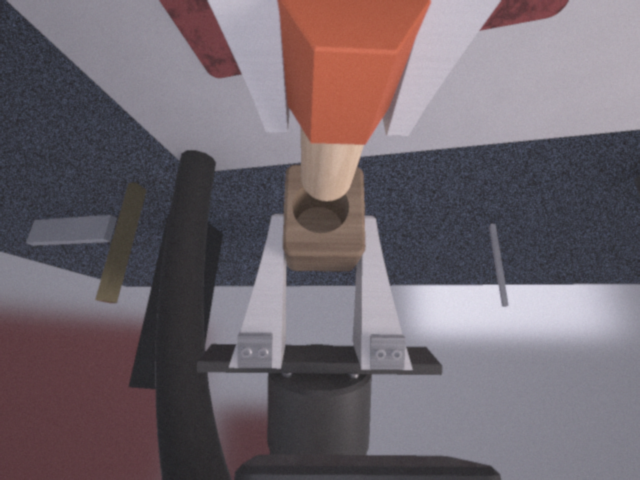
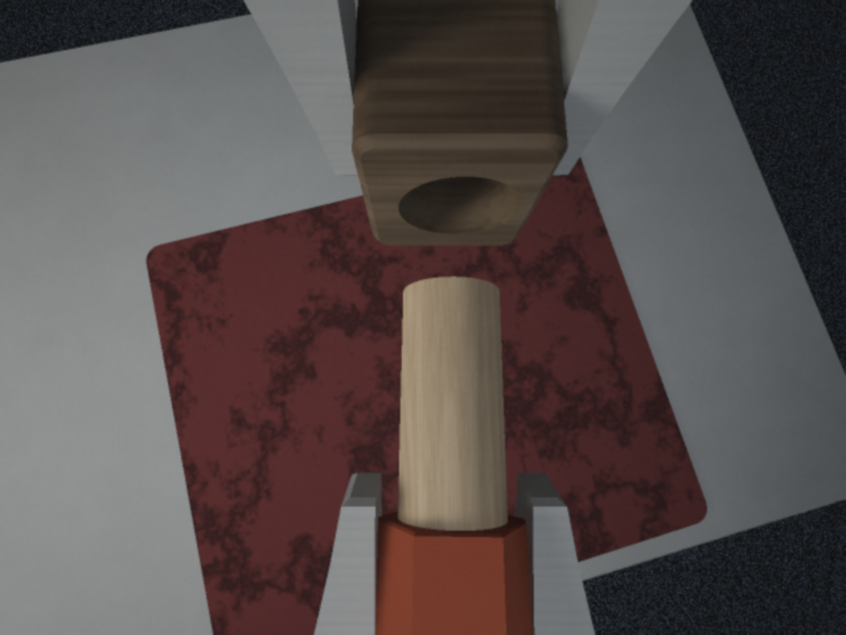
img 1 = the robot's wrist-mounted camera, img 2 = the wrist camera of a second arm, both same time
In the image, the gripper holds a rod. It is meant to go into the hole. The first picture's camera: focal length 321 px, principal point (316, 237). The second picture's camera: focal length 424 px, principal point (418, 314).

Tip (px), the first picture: (326, 177)
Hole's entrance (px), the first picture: (320, 206)
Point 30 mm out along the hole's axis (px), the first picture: (323, 176)
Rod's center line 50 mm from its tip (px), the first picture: (338, 101)
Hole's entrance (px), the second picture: (459, 209)
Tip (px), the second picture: (451, 293)
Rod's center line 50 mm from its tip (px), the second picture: (452, 524)
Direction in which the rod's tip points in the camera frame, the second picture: [0.02, -0.97, 0.26]
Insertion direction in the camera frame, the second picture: [0.00, -0.98, 0.22]
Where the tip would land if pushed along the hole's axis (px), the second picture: (449, 220)
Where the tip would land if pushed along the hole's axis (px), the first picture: (324, 194)
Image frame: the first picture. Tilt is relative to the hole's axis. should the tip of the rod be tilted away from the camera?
no
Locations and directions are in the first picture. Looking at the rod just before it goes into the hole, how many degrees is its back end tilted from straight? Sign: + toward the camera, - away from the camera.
+2°
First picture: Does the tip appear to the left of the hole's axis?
No
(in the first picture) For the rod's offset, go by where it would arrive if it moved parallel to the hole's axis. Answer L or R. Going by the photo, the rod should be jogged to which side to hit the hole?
L
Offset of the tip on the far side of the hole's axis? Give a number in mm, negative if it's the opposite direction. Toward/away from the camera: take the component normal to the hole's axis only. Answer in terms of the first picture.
6
